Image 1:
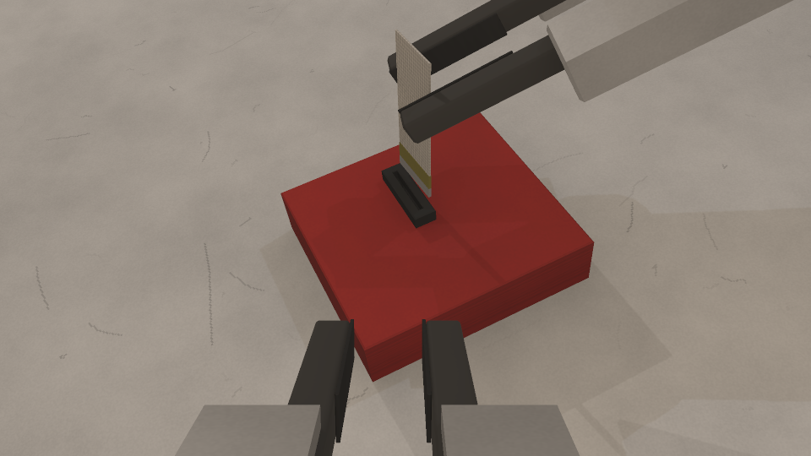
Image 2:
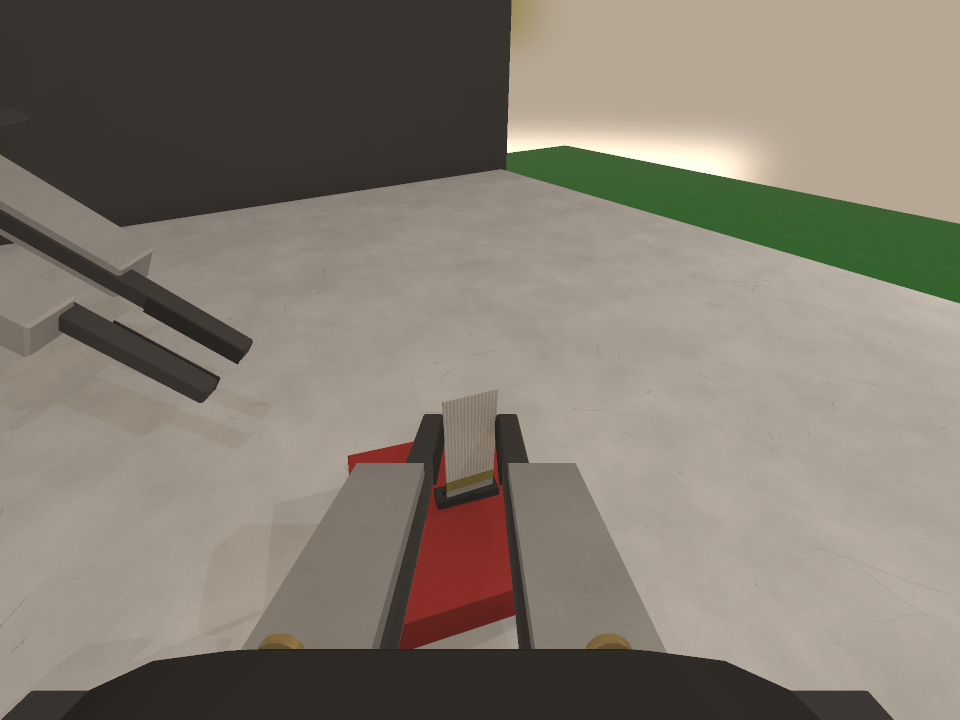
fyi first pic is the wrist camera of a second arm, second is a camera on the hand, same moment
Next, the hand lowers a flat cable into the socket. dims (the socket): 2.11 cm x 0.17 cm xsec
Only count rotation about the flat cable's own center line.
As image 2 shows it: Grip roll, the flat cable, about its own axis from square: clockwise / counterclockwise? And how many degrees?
Counterclockwise, 20.6 deg
